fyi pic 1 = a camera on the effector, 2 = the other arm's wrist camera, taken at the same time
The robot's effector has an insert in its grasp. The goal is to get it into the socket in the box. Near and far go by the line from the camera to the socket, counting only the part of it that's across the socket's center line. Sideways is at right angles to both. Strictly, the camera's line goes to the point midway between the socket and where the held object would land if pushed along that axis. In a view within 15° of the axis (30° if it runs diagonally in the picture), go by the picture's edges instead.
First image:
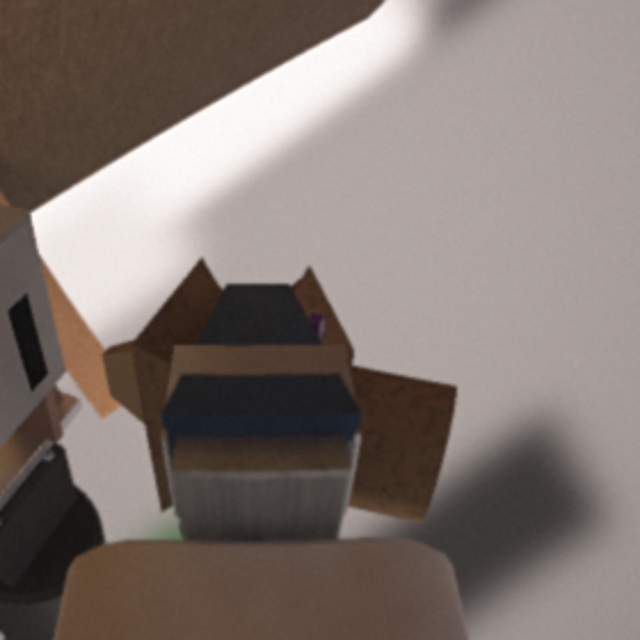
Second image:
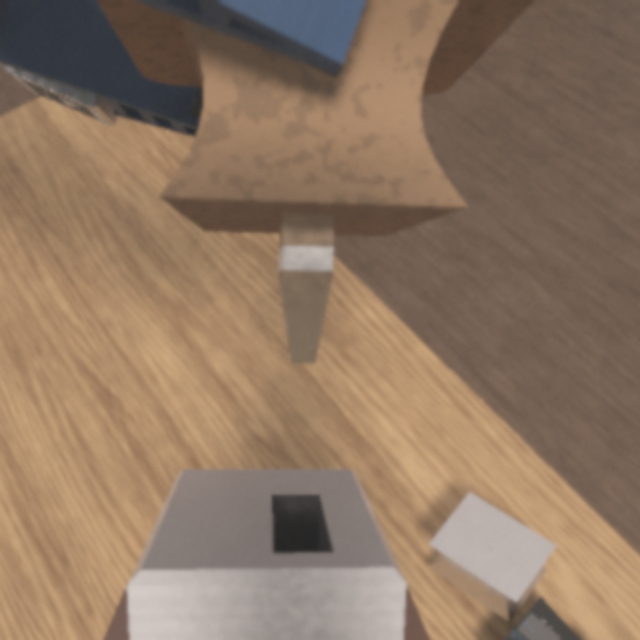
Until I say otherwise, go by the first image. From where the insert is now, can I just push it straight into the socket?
Yes. It's lined up and straight, so guide it straight in.
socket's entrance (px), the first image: (29, 344)
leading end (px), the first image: (109, 371)
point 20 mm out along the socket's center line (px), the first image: (89, 365)
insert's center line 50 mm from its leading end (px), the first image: (302, 426)
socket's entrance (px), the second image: (299, 520)
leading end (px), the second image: (301, 358)
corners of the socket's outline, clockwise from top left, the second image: (271, 494), (319, 494), (334, 552), (273, 553)
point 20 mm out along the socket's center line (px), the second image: (300, 396)
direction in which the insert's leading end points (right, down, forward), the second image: [-0.02, 0.97, 0.25]
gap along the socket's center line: 2.59 cm
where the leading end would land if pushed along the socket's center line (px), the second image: (299, 520)
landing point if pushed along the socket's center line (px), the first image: (29, 344)
